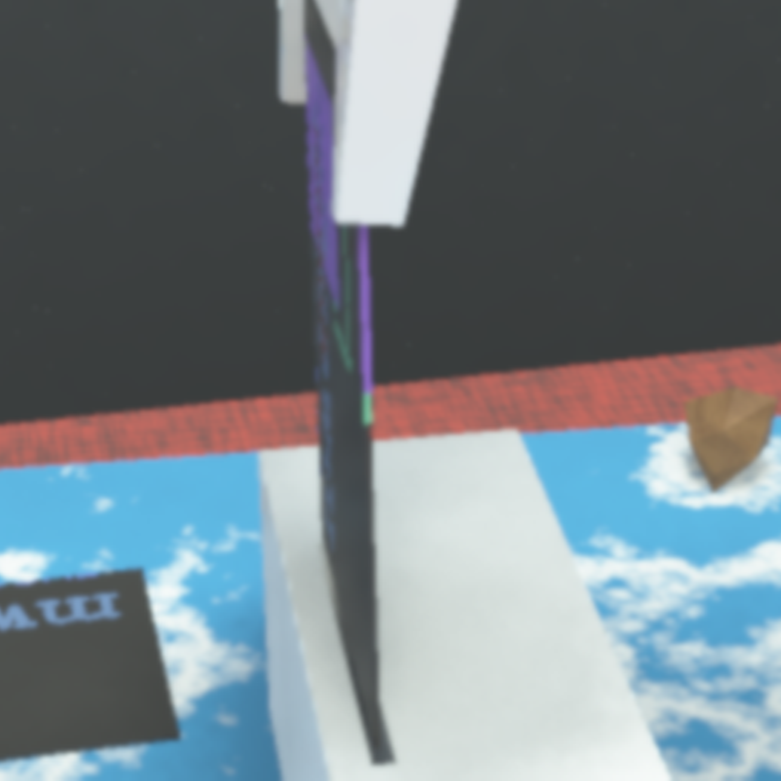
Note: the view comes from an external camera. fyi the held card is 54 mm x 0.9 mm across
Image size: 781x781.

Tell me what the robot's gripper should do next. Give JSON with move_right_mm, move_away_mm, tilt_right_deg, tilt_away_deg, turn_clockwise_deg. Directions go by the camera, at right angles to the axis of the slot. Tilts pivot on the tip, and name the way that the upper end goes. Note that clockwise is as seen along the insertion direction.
{"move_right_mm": 0.5, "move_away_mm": -0.6, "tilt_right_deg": 0, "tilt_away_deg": 0, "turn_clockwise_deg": 0}

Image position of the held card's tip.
(349, 635)

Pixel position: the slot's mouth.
(353, 645)

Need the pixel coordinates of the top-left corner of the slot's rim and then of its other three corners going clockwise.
(316, 543), (338, 541), (396, 763), (371, 766)

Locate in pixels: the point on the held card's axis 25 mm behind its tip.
(344, 471)

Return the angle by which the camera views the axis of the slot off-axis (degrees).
58

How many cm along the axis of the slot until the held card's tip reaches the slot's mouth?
0.1 cm

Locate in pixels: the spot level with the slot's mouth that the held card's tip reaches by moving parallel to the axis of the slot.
(349, 642)

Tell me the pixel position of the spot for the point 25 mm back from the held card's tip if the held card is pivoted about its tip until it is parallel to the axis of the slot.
(343, 471)
